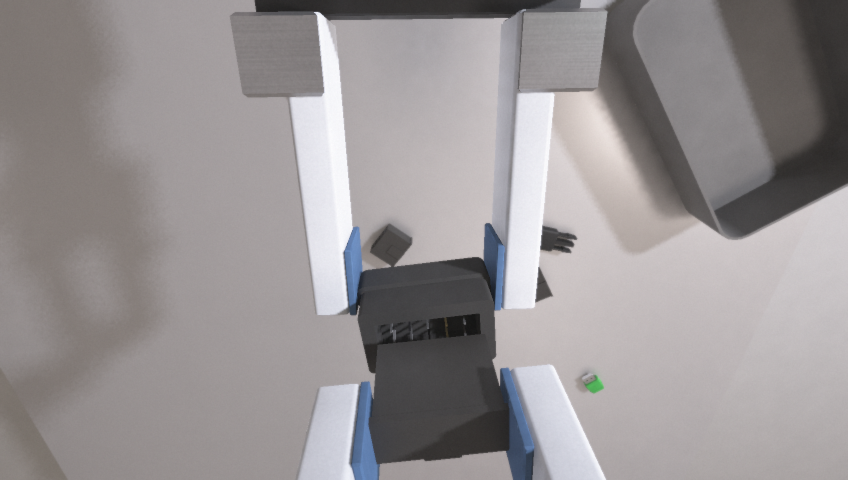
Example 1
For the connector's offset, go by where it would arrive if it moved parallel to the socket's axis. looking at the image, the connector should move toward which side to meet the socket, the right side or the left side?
the left side
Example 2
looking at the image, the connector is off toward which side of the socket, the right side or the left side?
the right side
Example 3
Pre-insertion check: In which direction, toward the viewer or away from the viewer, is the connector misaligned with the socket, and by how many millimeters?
Away from the viewer, 2.7 mm
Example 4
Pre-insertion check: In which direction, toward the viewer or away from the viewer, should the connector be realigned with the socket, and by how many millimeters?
Toward the viewer, 2.7 mm
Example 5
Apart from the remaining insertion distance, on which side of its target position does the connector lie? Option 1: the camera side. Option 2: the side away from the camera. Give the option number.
2
